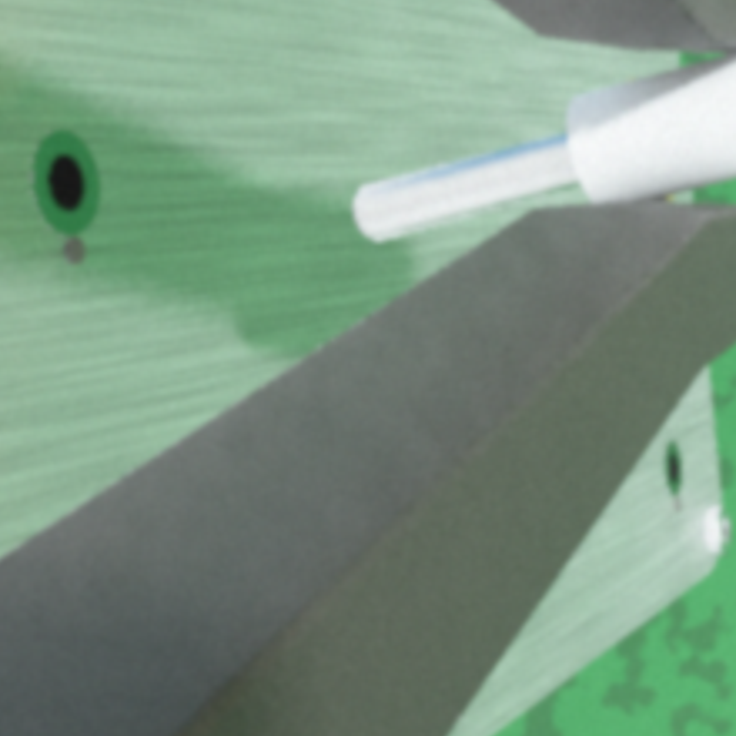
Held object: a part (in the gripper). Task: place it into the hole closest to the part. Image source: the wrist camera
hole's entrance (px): [66, 182]
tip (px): [364, 215]
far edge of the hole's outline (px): [84, 181]
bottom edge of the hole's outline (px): [69, 212]
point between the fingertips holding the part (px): [702, 127]
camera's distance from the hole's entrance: 15.0 cm
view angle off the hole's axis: 55 degrees
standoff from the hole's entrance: 22 mm
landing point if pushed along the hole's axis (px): [93, 242]
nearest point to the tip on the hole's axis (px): [341, 153]
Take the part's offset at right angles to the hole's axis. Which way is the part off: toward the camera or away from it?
Away from the camera, 2 mm.
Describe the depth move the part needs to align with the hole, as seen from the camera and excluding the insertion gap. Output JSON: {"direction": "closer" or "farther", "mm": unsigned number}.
{"direction": "closer", "mm": 2}
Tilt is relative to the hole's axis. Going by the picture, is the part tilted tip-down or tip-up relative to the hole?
tip-down
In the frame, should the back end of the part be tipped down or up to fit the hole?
down
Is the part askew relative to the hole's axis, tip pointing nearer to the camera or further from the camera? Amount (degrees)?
0 degrees
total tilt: 9 degrees
